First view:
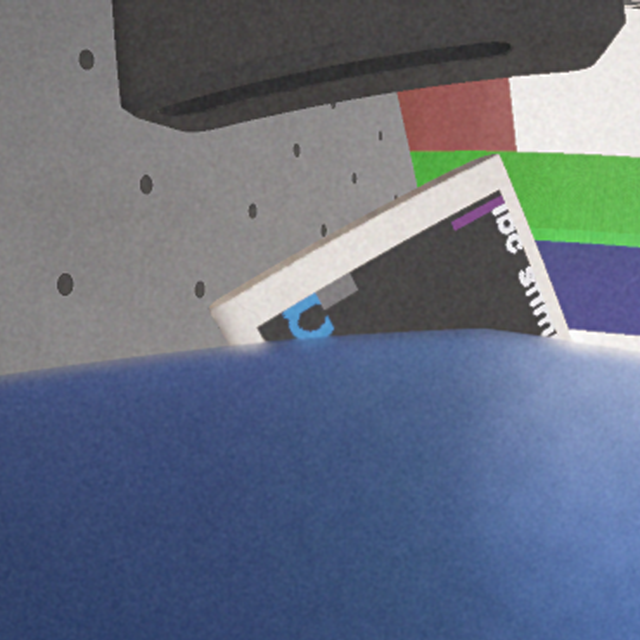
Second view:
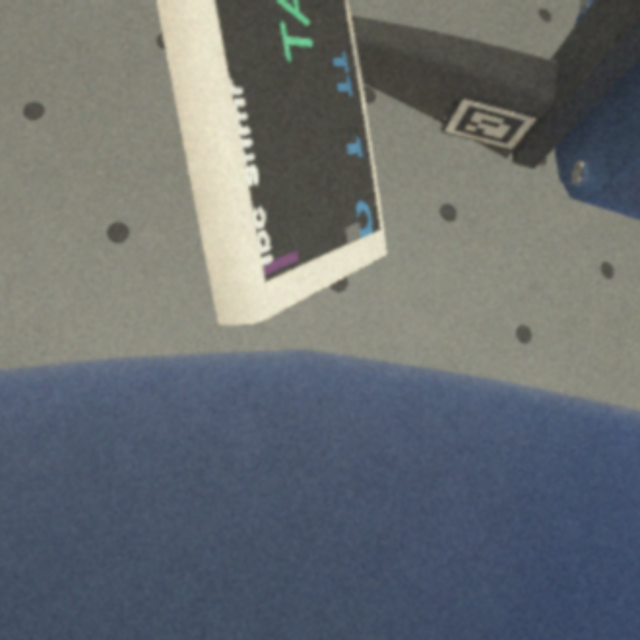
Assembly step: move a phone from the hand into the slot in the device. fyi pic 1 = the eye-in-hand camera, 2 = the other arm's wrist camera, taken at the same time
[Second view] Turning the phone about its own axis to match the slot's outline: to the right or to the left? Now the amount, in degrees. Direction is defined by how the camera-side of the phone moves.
31 degrees right
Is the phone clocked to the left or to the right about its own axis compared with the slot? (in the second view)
Left
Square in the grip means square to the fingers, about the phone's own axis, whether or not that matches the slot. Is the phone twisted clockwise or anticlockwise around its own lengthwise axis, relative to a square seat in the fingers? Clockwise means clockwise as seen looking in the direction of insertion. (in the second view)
Clockwise
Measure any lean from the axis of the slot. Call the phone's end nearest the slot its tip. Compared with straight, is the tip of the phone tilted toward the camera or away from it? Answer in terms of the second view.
The tip is tilted 17° away from the camera.
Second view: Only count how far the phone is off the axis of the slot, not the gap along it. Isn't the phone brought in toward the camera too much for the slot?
Yes
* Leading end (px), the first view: (361, 220)
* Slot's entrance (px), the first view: (327, 75)
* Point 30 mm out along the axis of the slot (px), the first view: (356, 278)
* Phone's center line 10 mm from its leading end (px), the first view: (389, 280)
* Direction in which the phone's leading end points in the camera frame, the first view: [-0.40, -0.80, -0.44]
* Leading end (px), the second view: (315, 282)
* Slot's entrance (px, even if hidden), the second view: (327, 414)
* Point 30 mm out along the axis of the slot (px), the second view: (336, 236)
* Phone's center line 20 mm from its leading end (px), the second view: (295, 163)
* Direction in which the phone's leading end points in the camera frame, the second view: [0.17, 0.89, 0.43]
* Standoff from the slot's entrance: 21.8 mm
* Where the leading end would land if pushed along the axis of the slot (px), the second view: (308, 414)
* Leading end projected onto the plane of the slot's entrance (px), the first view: (341, 78)
